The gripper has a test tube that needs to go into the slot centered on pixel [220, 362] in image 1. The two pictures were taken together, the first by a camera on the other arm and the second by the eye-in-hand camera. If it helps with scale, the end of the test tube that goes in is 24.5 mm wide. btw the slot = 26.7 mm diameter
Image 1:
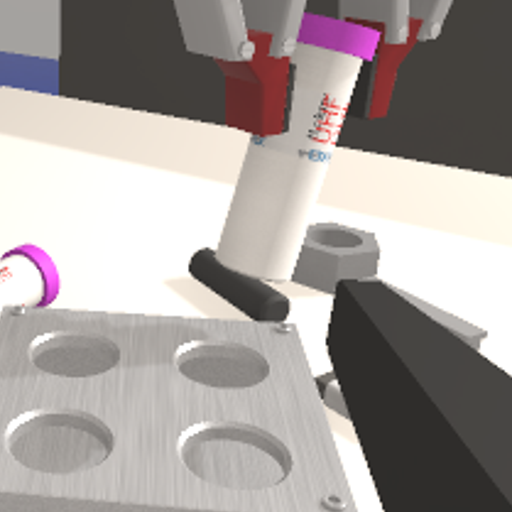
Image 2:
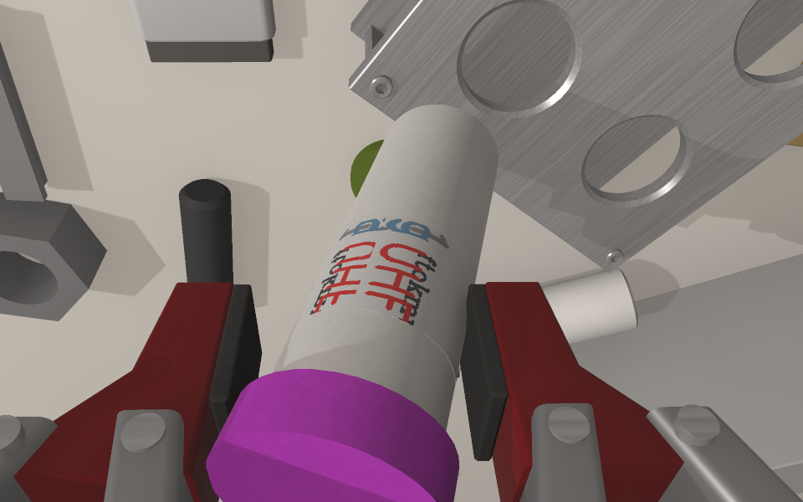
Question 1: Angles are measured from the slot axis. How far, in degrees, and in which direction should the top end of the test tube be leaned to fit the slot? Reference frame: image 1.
10.9° to the left
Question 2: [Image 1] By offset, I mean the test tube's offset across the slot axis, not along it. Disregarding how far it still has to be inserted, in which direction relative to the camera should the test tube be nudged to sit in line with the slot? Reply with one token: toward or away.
toward
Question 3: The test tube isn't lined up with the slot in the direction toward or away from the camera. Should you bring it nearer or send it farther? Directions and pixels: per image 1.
Nearer
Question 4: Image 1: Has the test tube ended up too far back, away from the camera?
Yes
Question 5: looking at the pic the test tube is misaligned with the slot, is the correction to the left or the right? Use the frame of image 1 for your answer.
to the left
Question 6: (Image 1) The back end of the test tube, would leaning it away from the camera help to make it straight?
No
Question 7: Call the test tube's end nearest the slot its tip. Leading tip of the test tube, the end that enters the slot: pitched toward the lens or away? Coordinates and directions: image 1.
Toward the lens
